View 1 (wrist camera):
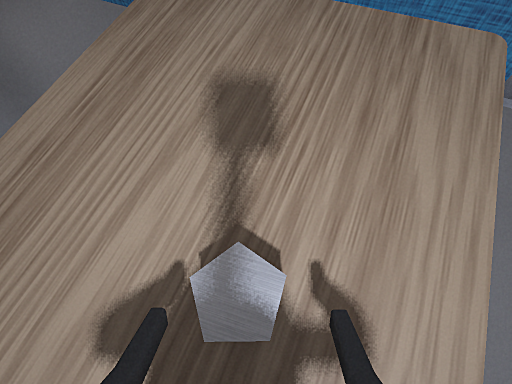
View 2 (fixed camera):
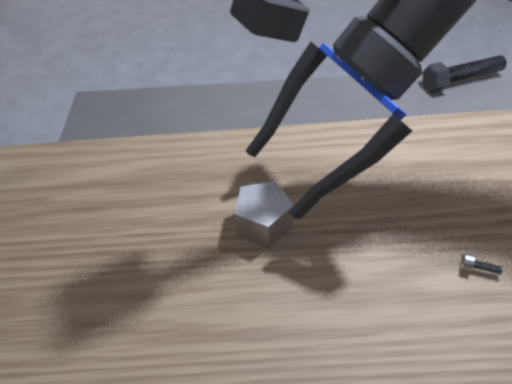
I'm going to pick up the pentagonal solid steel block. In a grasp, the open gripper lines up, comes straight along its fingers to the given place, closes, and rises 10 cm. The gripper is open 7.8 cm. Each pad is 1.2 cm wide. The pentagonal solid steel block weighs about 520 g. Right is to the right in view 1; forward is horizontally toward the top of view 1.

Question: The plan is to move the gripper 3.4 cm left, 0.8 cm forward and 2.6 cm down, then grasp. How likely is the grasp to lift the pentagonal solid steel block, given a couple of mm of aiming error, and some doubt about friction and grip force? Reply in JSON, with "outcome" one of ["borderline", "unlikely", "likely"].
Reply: {"outcome": "unlikely"}
